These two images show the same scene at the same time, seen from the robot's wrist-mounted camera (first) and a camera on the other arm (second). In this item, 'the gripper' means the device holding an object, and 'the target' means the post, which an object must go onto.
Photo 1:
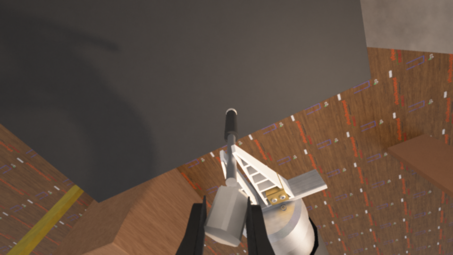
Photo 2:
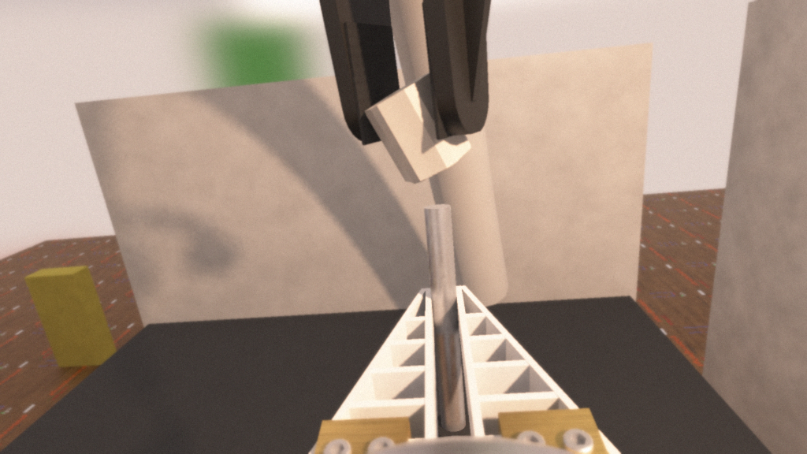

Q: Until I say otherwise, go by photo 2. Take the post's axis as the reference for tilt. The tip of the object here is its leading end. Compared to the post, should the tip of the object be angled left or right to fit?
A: Left.
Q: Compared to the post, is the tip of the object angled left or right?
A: Right.
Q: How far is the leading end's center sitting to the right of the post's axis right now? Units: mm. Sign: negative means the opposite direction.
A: 1.2
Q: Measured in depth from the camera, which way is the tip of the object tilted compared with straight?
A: Away from the camera
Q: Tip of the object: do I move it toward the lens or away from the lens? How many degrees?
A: Toward the lens, 9°
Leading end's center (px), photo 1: (233, 195)
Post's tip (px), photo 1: (231, 182)
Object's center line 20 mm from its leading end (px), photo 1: (222, 231)
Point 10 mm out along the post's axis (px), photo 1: (231, 193)
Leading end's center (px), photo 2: (438, 164)
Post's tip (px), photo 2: (437, 206)
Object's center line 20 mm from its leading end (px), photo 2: (402, 100)
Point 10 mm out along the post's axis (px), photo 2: (434, 171)
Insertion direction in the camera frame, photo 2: [0.09, 0.98, 0.20]
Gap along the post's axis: 11.9 mm
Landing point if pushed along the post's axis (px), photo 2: (441, 206)
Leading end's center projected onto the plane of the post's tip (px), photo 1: (233, 182)
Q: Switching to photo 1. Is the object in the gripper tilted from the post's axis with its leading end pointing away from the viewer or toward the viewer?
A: Toward
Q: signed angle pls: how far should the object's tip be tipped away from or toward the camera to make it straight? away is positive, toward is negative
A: +20°
